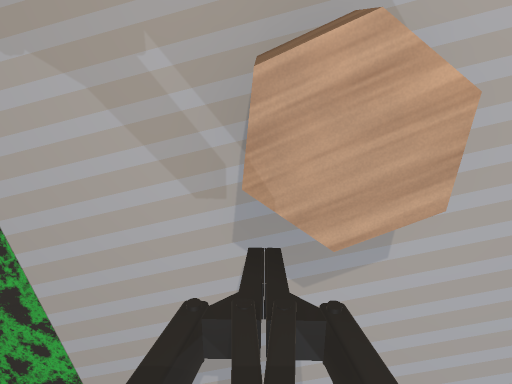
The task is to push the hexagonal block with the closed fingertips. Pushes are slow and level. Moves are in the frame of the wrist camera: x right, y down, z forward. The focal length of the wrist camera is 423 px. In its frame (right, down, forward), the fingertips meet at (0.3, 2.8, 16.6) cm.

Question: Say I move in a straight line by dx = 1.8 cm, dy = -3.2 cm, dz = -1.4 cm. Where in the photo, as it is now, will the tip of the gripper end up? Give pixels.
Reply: (314, 180)

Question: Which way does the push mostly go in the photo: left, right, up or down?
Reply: up

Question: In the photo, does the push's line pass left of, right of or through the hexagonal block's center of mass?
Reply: Through it

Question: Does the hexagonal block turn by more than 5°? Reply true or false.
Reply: false
